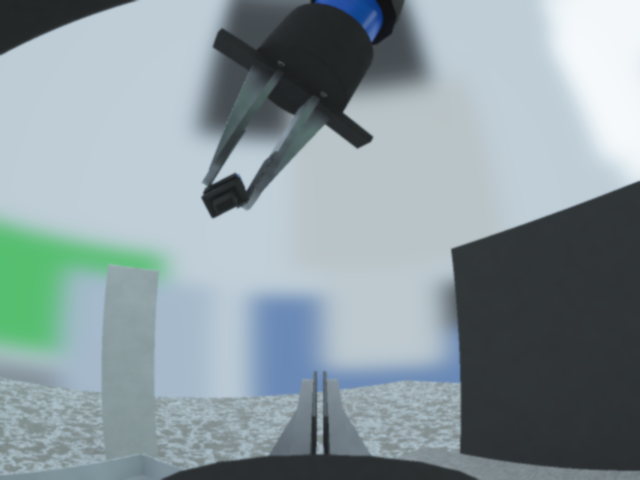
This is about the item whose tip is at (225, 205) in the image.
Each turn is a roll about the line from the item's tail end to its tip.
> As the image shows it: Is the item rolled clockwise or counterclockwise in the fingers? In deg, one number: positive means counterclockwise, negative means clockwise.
-31

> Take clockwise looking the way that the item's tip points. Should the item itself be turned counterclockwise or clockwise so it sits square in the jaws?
Clockwise
